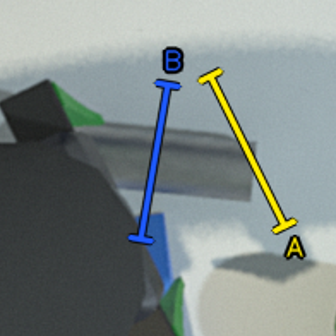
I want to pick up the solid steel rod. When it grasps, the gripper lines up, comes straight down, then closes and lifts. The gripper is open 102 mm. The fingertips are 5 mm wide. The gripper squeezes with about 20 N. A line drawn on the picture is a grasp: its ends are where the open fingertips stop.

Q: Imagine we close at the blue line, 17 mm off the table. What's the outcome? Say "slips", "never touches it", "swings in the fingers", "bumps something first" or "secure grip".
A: secure grip
